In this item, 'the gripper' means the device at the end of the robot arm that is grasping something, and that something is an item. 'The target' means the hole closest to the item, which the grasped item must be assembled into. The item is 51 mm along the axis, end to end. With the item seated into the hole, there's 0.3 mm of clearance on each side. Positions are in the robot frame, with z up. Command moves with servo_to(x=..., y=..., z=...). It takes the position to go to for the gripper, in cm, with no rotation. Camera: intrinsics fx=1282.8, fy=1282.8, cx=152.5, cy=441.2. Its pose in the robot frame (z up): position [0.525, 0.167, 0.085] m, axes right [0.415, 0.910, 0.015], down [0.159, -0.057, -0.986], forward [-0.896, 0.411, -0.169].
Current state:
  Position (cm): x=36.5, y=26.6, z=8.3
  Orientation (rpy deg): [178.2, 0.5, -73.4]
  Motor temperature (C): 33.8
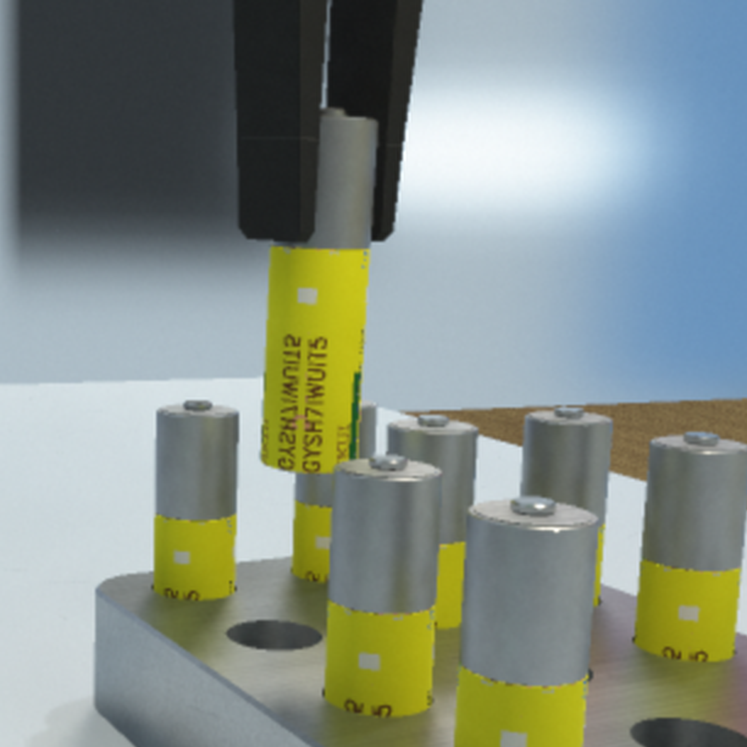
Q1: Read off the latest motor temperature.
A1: 33.8 C
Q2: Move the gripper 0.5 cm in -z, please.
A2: servo_to(x=36.5, y=26.6, z=7.8)
